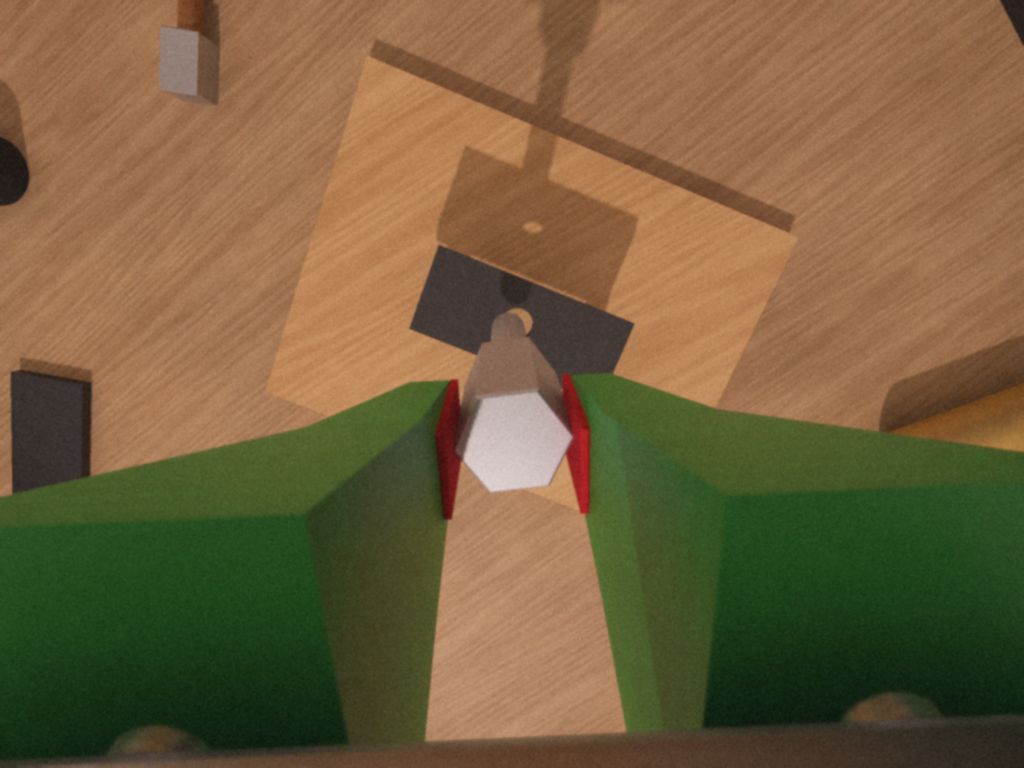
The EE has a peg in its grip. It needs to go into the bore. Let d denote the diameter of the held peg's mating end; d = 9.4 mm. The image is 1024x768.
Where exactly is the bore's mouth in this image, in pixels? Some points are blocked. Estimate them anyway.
[517, 324]
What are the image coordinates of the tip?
[508, 328]
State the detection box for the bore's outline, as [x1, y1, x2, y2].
[501, 308, 532, 339]
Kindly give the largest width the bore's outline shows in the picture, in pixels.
31
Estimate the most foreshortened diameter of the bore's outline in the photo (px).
31
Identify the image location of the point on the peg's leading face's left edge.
[494, 328]
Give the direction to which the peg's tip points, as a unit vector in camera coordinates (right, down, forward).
[-0.02, -0.33, 0.95]
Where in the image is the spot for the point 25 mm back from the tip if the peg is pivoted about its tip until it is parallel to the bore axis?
[505, 338]
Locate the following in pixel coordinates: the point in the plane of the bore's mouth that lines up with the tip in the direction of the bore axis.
[509, 324]
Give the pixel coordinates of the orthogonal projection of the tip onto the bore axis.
[516, 327]
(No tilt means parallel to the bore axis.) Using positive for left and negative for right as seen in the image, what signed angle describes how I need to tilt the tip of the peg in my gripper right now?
-2°
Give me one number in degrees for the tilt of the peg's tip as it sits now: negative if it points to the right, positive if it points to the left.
+2°
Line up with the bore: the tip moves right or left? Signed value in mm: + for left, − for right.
-2.5
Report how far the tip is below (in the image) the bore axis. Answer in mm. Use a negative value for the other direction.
0.2
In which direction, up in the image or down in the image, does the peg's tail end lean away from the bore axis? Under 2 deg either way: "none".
Down
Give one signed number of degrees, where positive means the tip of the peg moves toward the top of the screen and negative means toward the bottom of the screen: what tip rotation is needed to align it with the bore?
-7
